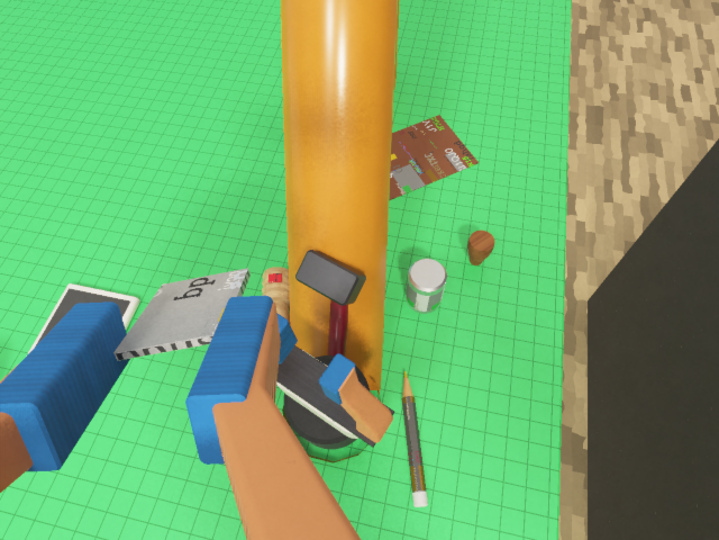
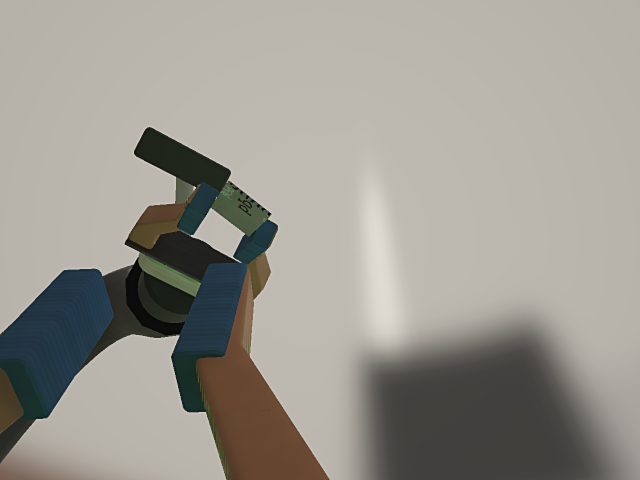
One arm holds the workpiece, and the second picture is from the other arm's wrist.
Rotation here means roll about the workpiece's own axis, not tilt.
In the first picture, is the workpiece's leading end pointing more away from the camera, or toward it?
away
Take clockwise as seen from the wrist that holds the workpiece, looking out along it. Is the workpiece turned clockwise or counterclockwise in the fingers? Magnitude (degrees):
counterclockwise, 9.0°
